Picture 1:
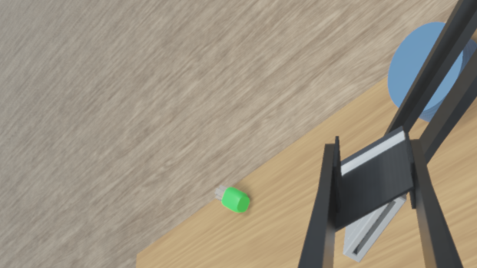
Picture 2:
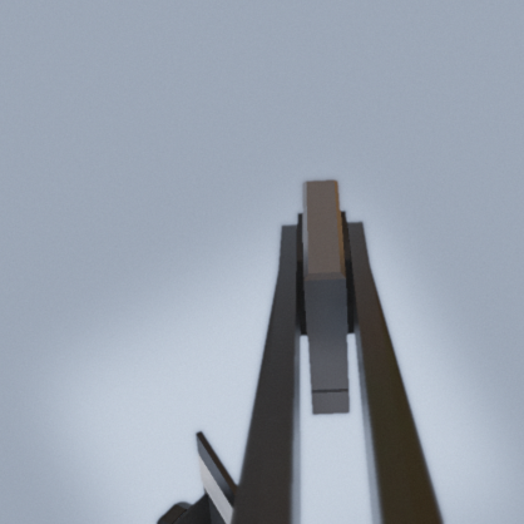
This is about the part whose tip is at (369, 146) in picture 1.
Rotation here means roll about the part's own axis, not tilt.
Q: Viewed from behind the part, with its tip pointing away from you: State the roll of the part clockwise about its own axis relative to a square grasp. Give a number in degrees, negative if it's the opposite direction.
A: -29

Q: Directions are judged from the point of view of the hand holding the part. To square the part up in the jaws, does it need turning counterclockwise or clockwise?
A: Clockwise

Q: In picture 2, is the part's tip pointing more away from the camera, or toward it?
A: Toward
